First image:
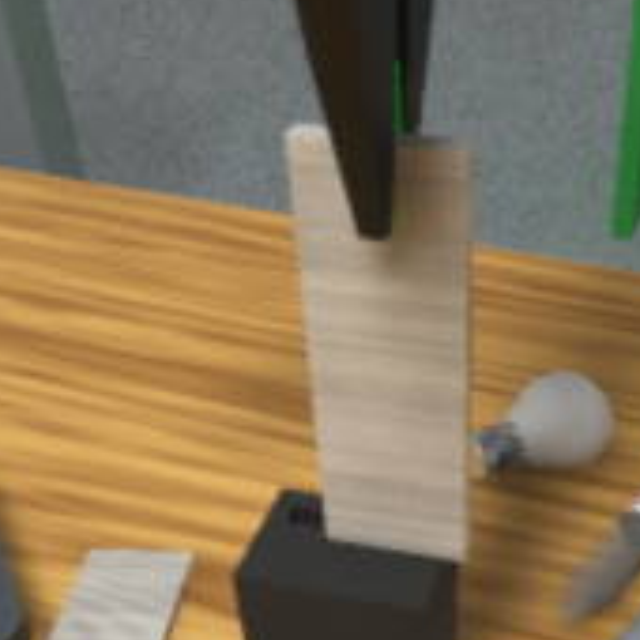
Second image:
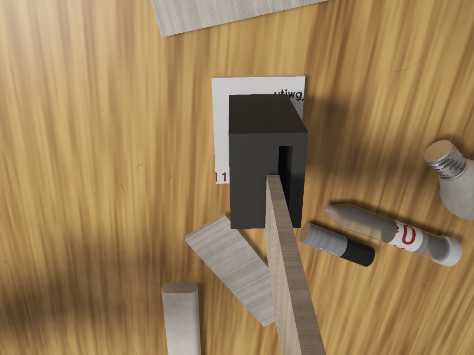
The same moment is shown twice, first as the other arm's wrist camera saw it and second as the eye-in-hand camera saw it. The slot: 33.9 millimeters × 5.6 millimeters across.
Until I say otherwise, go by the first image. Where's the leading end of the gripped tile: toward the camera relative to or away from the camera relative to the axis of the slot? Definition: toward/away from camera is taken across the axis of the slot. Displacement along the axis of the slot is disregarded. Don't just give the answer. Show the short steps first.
The first image: tip at [398, 542], slot at [356, 524]
The second image: tip at [271, 208], slot at [284, 182]
Let g be the gap along the axis, d the offset away from the first image's camera, and s the offset to the right in the first image
s ≈ 9.5 mm
In the first image it looks -5.0 mm out along the axis: 0.74 g + 0.67 d - 0.02 s = -5.0
In the second image it looks -8.2 mm across the axis (right is positive): 1.0 d + 0.06 s = -8.2
Solving: g = 1.4 mm, d = -8.8 mm
So: toward
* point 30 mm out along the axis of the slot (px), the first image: [349, 426]
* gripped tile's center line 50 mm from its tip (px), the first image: [389, 366]
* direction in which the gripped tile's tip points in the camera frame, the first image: [0.00, 0.78, 0.62]
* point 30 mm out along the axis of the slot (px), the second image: [294, 221]
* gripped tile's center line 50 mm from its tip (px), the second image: [286, 290]
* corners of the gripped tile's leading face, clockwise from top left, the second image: [266, 174], [278, 174], [276, 239], [264, 240]
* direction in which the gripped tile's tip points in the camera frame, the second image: [-0.01, -0.45, 0.89]
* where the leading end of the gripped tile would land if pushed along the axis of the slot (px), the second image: [271, 207]
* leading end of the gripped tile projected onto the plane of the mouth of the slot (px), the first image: [398, 547]
